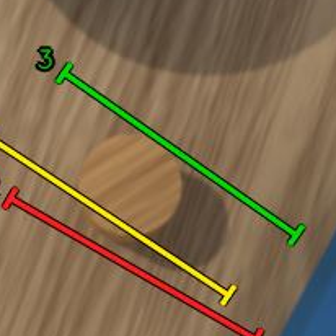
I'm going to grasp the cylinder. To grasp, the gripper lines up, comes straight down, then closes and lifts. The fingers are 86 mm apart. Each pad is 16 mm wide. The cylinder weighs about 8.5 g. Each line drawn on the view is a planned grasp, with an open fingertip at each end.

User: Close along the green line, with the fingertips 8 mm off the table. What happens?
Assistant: A finger catches its edge, and pushes it aside.
